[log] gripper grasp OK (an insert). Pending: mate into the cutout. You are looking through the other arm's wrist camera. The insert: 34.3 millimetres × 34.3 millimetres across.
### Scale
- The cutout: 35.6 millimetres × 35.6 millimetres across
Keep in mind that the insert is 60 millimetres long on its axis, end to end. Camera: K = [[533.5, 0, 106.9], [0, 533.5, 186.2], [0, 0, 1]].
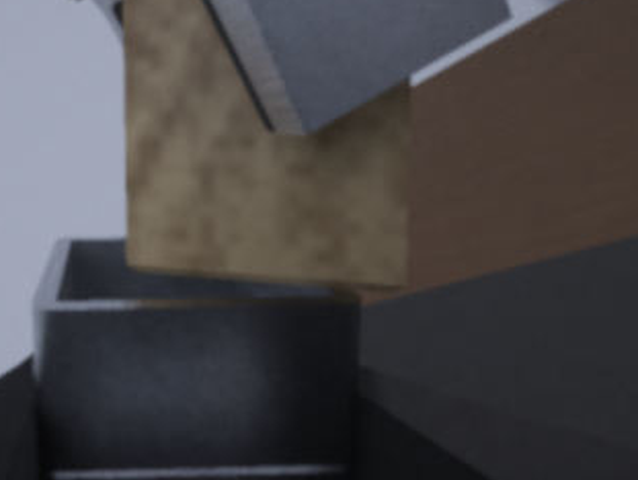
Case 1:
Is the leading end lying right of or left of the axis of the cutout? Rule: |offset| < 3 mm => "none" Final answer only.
Right

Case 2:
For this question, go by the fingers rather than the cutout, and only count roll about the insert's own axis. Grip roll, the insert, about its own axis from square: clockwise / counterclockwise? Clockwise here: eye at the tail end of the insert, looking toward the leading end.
Clockwise

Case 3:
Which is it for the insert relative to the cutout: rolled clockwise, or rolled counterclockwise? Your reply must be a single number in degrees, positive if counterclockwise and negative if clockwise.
-24

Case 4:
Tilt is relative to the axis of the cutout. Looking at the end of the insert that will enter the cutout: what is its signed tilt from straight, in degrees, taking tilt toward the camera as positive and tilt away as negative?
2°

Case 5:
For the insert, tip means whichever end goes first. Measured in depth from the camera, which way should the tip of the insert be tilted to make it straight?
Away from the camera

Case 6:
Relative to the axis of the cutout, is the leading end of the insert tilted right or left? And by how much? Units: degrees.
Right, 1 deg
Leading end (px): [269, 256]
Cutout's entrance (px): [176, 262]
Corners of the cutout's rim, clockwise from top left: [71, 240], [255, 236], [336, 295], [55, 301]
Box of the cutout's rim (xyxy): [55, 236, 336, 301]
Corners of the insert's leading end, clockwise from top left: [137, 271], [194, 235], [377, 244], [392, 292]
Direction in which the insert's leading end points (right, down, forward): [0.02, 1.00, 0.08]
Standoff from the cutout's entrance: 1.0 mm
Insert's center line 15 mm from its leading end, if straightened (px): [270, 161]
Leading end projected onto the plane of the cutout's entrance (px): [268, 263]
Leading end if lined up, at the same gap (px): [176, 256]
